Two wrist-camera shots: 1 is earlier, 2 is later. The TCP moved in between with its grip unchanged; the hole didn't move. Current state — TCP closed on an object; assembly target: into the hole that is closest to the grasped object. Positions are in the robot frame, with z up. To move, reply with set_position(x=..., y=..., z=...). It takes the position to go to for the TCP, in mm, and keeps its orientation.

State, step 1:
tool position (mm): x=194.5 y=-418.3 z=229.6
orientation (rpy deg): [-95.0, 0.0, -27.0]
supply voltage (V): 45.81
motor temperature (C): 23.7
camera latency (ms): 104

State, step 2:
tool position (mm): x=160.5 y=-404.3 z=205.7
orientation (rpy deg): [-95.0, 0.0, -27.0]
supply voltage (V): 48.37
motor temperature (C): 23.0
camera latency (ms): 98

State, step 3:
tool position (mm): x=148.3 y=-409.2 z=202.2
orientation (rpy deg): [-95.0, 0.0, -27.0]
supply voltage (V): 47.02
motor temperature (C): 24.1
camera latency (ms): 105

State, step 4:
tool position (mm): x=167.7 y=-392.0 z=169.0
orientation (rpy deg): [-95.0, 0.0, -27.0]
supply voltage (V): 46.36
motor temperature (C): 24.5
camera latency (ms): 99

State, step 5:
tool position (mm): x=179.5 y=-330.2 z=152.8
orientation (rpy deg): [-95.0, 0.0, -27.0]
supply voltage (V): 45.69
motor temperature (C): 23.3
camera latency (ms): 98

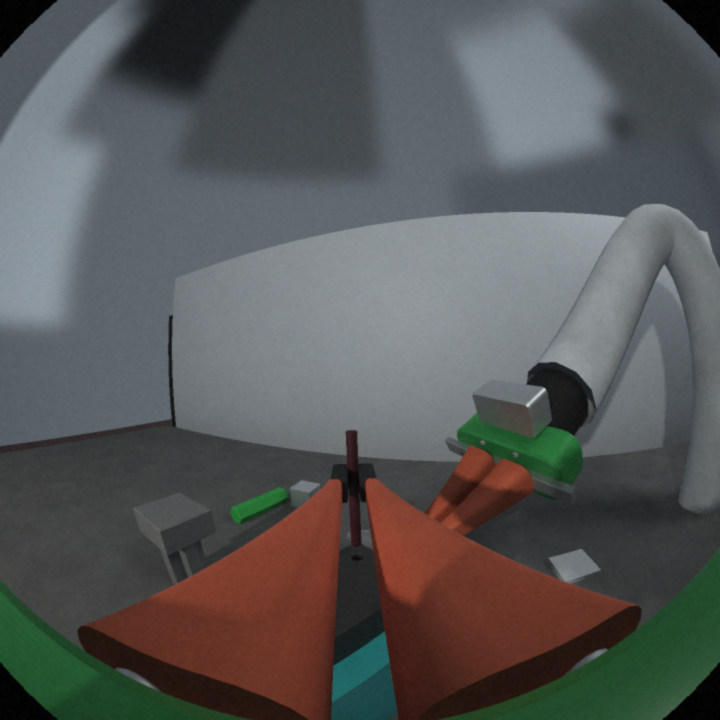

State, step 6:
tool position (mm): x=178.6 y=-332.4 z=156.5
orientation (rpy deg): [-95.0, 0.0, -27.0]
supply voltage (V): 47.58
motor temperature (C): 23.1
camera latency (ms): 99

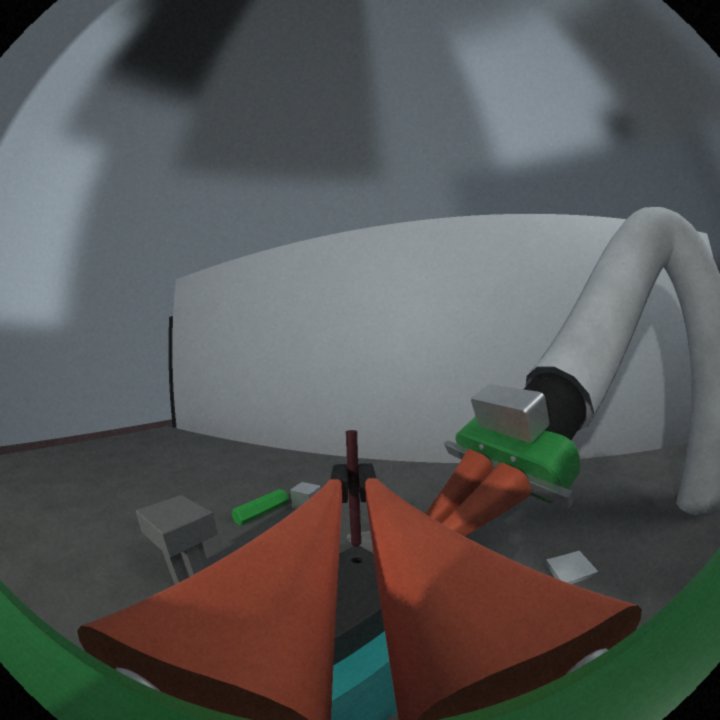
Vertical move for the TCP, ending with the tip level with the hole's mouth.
set_position(x=178.6, y=-332.4, z=147.3)
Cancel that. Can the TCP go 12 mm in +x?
set_position(x=190.6, y=-332.4, z=156.5)
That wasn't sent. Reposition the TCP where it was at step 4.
set_position(x=167.7, y=-392.0, z=169.0)
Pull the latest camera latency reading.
99 ms
